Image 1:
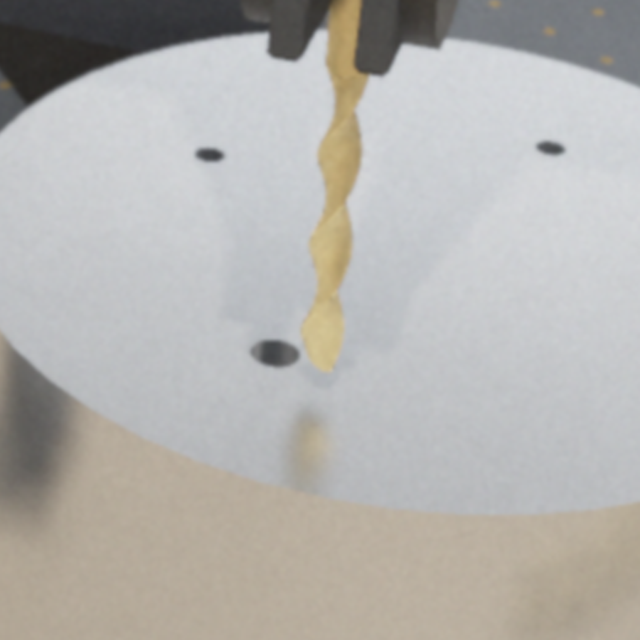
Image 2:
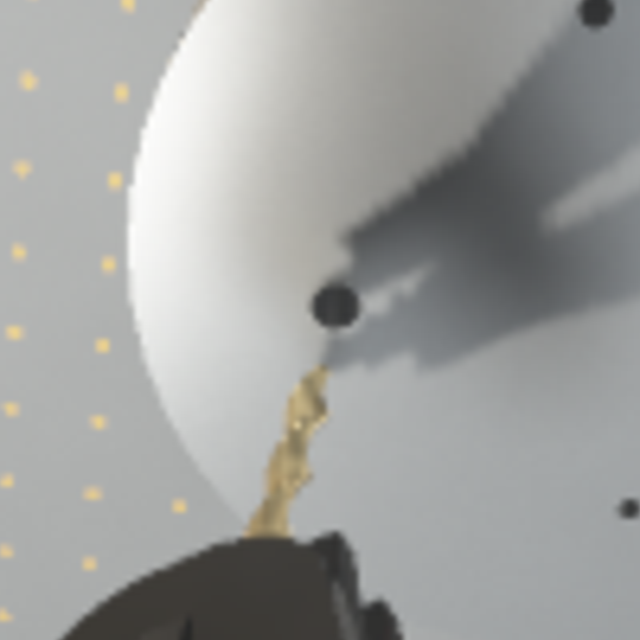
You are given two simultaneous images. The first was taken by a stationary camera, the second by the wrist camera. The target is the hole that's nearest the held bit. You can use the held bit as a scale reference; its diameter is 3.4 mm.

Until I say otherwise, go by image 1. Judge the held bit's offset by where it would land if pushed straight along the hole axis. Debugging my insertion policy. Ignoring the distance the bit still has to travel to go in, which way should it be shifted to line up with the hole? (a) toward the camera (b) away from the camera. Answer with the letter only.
b
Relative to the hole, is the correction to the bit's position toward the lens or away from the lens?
Away from the lens
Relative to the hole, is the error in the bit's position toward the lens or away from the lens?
Toward the lens
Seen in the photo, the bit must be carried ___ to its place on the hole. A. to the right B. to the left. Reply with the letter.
B
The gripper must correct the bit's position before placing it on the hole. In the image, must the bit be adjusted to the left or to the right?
To the left
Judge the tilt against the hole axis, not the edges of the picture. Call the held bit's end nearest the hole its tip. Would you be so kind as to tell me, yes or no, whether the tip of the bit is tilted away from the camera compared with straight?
Yes
